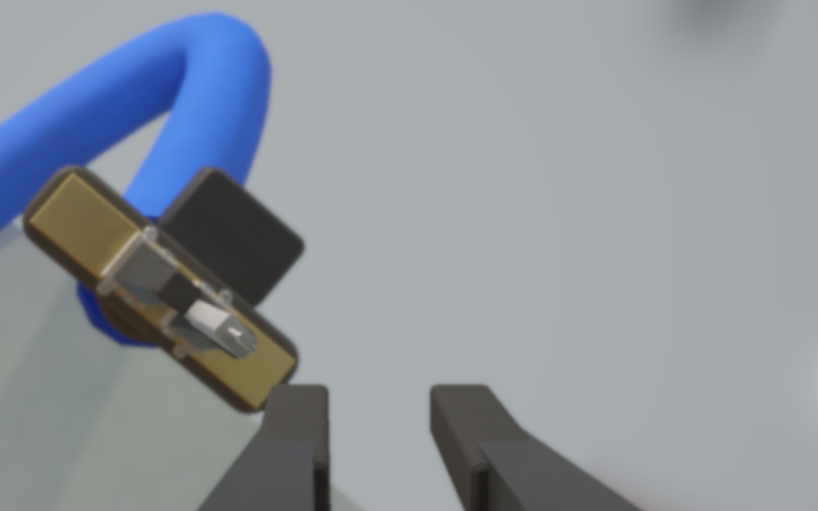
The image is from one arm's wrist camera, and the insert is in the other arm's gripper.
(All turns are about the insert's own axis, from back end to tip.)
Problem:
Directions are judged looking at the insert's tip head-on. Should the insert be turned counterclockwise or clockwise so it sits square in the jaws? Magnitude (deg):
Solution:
counterclockwise, 5 degrees

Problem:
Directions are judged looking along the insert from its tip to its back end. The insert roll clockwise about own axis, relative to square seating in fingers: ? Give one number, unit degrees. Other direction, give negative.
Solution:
5

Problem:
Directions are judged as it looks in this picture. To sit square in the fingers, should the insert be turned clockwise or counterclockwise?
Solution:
counterclockwise
